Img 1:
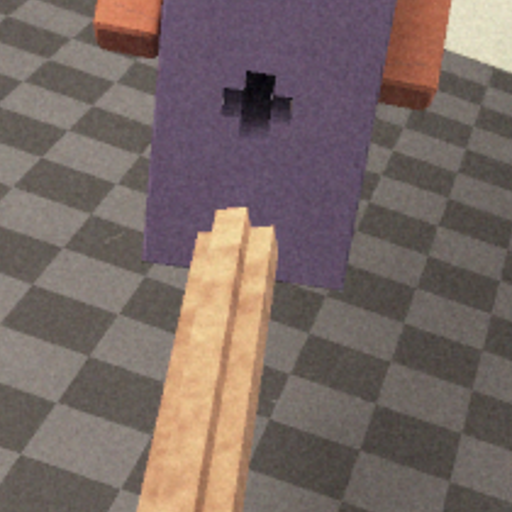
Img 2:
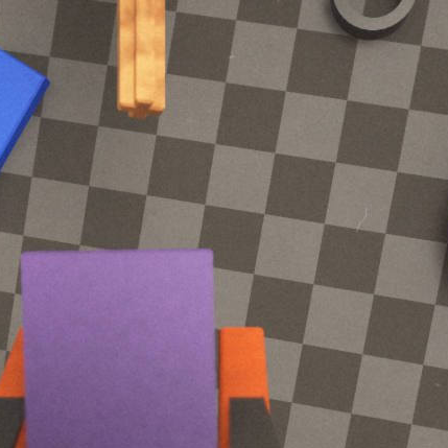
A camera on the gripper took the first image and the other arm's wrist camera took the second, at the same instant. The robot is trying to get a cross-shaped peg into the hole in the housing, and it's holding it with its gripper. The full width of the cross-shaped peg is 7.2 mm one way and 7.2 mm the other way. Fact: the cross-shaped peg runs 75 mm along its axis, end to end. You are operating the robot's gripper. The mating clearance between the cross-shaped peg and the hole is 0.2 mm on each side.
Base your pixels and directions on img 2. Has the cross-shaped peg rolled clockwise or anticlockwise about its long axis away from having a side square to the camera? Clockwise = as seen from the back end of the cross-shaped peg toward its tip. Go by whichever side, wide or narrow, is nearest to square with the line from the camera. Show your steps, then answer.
Across its tip, its midline runs from (118, 107) to (162, 113)
Square to the camera, that would run from (118, 109) to (163, 112)
So it's rolled about 10° anticlockwise
Final answer: anticlockwise
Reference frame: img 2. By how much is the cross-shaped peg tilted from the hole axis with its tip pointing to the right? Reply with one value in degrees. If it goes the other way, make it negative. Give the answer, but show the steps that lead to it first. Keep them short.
Tip at (141, 110)
10 mm back along its center line: (141, 48)
If it were straight, that would be at (139, 48)
The difference has a component of 1.7 px to the right
At about 6.25 px/mm, that's 1.7 / 6.25 = 0.3 mm
Its back end leans asin(0.3 / 10) = 2° that way, so its tip points to the left
Final answer: -2
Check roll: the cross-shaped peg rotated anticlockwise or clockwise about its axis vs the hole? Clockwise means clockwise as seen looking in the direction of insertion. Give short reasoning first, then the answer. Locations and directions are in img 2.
Across its tip, its midline runs from (118, 107) to (162, 113)
Matched to the hole, that would run from (118, 110) to (163, 111)
So it's rolled about 16° anticlockwise
Final answer: anticlockwise
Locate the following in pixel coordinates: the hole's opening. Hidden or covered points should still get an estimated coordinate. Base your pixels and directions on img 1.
(257, 107)
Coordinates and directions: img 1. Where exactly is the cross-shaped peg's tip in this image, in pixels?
(238, 241)
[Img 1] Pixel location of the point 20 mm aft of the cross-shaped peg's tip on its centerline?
(217, 360)
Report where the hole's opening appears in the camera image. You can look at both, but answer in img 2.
(143, 272)
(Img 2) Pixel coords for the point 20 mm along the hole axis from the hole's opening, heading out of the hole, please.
(140, 146)
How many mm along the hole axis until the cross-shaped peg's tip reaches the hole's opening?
26.3 mm
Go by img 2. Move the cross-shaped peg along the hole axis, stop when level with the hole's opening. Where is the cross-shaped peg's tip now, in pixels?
(145, 274)
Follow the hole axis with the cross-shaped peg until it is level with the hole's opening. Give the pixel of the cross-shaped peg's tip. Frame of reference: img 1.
(253, 122)
